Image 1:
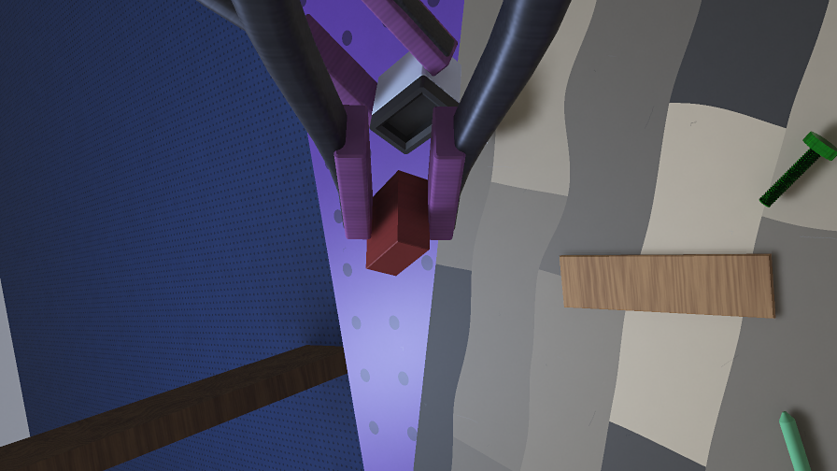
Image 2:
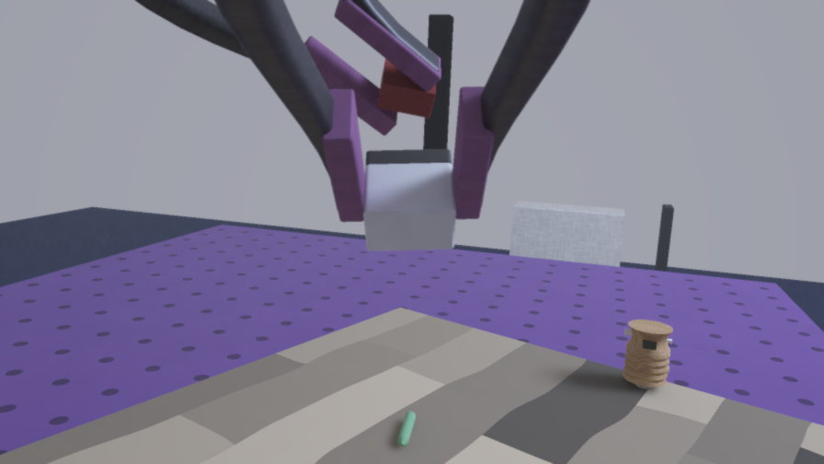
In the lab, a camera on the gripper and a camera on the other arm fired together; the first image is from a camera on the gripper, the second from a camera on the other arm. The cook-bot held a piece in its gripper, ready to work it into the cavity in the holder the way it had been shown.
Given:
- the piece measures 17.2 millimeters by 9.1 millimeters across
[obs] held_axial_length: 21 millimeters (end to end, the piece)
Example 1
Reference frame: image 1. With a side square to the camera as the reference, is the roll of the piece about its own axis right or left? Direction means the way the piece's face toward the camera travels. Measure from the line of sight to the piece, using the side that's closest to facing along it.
Right
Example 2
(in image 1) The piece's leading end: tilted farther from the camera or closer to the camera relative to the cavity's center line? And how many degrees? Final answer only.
Closer, 7.3°
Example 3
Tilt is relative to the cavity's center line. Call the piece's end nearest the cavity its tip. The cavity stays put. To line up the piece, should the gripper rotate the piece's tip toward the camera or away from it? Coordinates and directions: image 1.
Rotate the tip 7.3° away from the camera.
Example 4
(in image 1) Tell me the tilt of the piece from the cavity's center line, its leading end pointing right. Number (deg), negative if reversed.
-5.6
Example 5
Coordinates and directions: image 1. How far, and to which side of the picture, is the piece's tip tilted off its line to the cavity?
5.6° to the left
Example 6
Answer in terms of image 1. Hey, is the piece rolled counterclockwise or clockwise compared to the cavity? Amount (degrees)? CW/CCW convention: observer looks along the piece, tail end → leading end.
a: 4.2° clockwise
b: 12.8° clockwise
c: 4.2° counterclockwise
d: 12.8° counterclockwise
d
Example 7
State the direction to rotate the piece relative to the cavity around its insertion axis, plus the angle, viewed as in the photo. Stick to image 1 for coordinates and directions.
clockwise, 12.8°
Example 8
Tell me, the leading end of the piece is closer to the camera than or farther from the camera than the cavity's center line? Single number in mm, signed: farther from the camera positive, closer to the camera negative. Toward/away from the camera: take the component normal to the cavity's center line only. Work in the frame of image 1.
-1.9
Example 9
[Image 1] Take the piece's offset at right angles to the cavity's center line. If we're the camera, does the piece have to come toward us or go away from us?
away from us
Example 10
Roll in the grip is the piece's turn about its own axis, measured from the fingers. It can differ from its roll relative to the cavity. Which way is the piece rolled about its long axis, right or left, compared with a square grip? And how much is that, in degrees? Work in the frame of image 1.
Right, 28.6°
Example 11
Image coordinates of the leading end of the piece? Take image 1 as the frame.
[397, 190]
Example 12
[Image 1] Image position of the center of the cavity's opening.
[413, 122]
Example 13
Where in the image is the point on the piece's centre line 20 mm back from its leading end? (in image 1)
[396, 256]
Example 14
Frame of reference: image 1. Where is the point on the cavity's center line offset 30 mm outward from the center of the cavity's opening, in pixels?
[404, 198]
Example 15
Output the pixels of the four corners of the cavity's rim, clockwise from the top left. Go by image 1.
[381, 128], [422, 97], [446, 116], [405, 145]
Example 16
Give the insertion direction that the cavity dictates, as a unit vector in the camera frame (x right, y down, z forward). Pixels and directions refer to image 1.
[0.07, -0.79, 0.61]
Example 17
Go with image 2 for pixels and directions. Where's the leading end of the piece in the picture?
[406, 101]
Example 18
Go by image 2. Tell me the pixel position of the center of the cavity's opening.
[408, 170]
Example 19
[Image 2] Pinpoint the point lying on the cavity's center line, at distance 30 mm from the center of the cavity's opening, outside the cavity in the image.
[407, 106]
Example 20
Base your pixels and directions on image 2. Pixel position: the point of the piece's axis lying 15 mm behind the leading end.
[407, 79]
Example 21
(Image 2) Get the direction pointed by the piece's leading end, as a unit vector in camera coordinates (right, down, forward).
[-0.02, 0.64, -0.77]
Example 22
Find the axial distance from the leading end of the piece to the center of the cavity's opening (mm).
29.1 mm
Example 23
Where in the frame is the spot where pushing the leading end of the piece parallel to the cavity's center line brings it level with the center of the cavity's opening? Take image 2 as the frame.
[407, 163]
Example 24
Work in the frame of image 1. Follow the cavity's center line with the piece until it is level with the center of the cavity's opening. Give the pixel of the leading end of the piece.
[407, 117]
